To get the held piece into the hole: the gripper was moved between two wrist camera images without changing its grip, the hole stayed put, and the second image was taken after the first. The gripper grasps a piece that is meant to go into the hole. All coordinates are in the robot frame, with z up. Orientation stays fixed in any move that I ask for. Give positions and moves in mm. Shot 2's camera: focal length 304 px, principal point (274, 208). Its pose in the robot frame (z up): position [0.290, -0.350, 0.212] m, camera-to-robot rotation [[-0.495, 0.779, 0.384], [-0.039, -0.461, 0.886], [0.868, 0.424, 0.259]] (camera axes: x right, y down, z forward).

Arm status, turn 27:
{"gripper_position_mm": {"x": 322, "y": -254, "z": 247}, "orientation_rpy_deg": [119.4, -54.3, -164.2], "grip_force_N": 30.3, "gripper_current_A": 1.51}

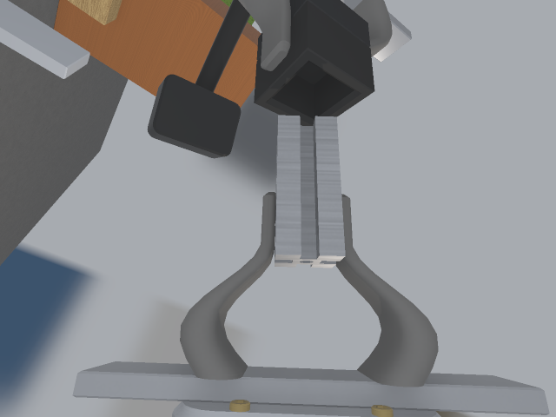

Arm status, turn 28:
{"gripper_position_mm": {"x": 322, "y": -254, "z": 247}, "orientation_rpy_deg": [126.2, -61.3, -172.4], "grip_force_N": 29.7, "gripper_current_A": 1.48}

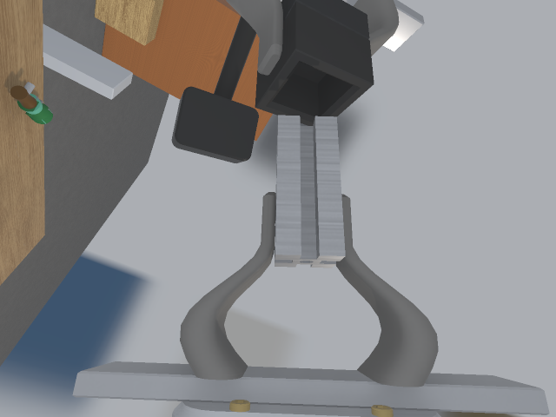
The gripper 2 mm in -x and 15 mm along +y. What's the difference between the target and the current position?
{"x": -2, "y": 15, "z": 0}

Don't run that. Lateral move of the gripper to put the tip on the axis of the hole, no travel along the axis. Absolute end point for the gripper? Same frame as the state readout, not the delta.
{"x": 319, "y": -257, "z": 248}
